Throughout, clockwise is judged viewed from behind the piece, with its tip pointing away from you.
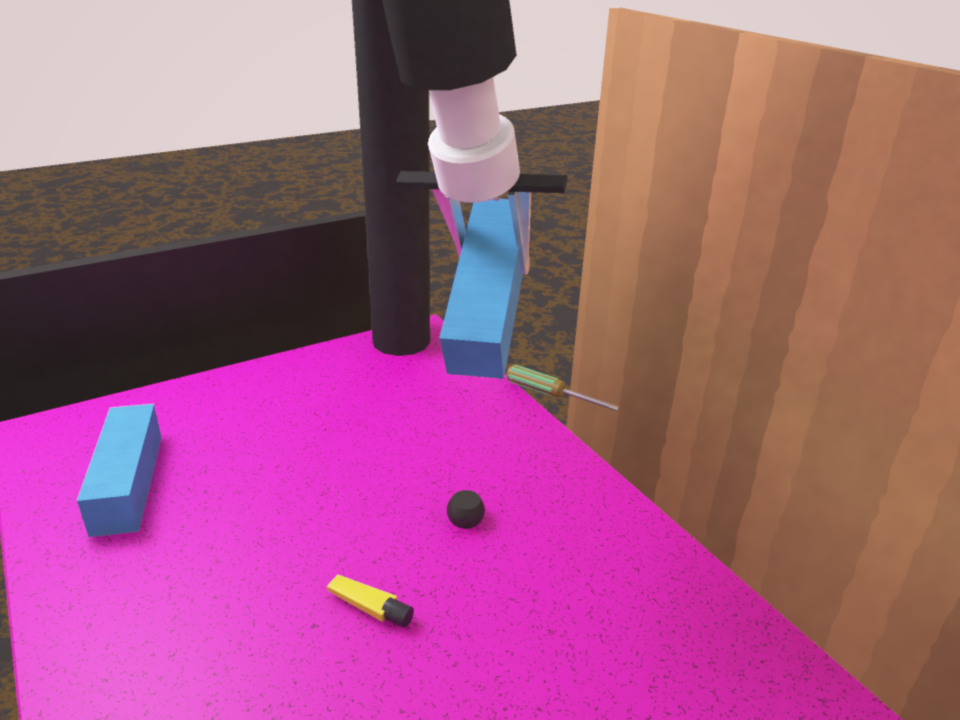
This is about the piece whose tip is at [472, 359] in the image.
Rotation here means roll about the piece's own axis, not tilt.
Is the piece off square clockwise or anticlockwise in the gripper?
Anticlockwise
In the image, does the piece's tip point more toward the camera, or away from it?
Toward
